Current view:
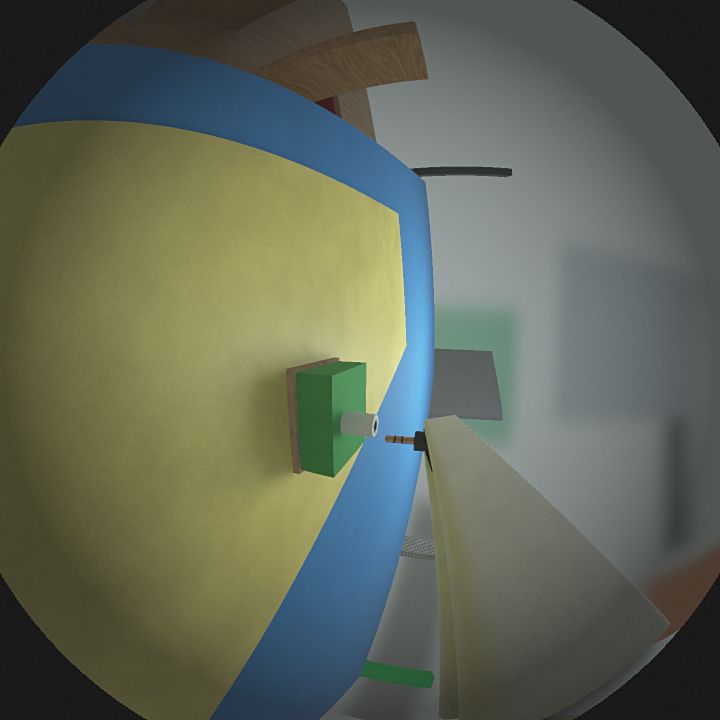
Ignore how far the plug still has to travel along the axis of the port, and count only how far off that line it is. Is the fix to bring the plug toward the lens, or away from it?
Toward the lens, 5.9 mm.
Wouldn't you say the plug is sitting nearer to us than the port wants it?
No
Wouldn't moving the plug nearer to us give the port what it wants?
Yes
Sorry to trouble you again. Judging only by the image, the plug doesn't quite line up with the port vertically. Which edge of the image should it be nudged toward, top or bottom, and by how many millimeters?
Top, 5.2 mm
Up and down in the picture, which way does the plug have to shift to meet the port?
Up
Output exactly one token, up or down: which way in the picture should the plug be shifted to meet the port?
up
